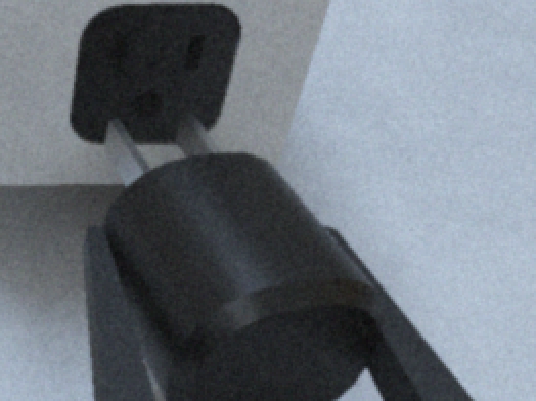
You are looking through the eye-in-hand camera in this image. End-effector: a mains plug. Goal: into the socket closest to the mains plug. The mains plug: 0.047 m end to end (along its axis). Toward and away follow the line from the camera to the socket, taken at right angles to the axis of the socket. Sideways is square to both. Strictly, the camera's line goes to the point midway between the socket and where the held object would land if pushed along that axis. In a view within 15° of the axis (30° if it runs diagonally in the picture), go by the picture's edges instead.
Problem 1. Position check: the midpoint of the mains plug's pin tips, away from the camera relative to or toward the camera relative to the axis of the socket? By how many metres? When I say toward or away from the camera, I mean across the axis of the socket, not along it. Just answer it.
Away, 0.0048 m
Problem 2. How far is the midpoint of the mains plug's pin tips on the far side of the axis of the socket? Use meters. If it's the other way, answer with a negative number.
0.0048
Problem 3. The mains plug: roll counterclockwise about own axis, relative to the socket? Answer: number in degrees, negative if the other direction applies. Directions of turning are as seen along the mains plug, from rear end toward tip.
-1
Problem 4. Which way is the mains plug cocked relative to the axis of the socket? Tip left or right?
Left
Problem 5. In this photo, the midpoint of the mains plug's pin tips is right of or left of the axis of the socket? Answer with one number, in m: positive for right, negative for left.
-0.0063
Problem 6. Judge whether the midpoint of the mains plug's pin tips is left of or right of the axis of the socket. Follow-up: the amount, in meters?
Left, 0.0063 m
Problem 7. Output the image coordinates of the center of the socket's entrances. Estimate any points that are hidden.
(152, 78)
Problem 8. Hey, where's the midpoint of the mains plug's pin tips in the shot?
(141, 153)
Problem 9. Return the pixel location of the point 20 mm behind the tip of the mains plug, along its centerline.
(192, 231)
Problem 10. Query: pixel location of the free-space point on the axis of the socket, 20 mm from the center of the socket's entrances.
(181, 147)
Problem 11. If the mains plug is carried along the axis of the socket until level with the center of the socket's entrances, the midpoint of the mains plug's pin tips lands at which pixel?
(126, 111)
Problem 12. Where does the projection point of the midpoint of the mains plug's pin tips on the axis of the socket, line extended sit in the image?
(170, 119)
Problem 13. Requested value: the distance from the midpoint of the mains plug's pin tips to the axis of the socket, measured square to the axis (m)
0.0080 m
